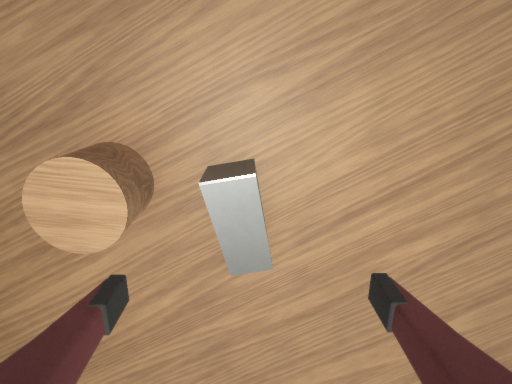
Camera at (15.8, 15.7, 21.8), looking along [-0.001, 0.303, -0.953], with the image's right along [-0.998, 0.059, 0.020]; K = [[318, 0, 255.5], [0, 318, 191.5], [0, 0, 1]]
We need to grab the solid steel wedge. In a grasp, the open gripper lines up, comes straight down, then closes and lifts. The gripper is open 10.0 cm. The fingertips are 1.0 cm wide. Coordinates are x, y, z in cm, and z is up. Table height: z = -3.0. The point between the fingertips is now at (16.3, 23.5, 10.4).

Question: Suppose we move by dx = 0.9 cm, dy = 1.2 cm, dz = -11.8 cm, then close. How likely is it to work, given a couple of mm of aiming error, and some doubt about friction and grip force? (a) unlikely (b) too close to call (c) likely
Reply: c

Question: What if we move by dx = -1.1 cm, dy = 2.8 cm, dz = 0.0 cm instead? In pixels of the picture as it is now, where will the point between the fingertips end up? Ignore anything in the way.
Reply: (278, 339)

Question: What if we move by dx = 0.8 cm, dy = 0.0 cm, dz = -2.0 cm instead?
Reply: (233, 263)

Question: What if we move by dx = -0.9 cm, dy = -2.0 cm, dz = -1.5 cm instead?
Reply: (267, 226)

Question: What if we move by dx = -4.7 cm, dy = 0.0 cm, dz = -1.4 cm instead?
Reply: (352, 262)
